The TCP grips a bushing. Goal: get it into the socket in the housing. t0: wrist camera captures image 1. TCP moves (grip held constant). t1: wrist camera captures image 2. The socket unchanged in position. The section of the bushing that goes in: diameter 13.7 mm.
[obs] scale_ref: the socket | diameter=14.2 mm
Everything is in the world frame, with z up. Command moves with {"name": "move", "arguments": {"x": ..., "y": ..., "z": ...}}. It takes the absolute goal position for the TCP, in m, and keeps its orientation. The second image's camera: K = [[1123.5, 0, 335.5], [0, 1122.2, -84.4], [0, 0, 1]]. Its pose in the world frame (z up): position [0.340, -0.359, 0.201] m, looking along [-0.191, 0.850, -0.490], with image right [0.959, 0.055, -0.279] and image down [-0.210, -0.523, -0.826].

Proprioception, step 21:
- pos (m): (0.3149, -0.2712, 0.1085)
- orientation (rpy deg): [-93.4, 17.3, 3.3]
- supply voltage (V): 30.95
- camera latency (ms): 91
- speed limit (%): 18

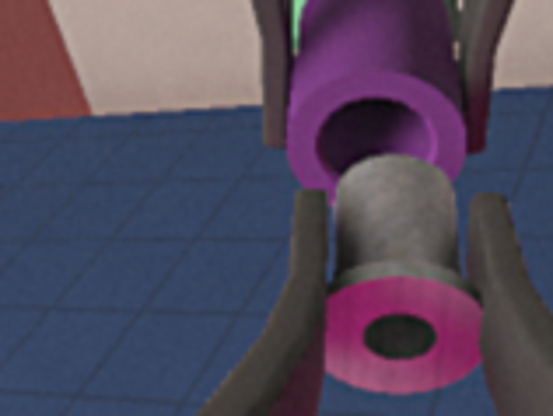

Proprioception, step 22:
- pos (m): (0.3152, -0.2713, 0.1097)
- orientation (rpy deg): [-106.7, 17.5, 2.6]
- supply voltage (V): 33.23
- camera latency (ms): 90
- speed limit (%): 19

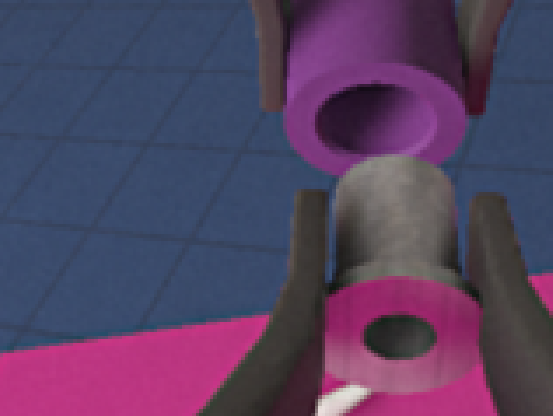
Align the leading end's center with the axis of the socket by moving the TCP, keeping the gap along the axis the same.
{"name": "move", "arguments": {"x": 0.3125, "y": -0.2710, "z": 0.1074}}

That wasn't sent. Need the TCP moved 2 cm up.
{"name": "move", "arguments": {"x": 0.3152, "y": -0.2713, "z": 0.1297}}
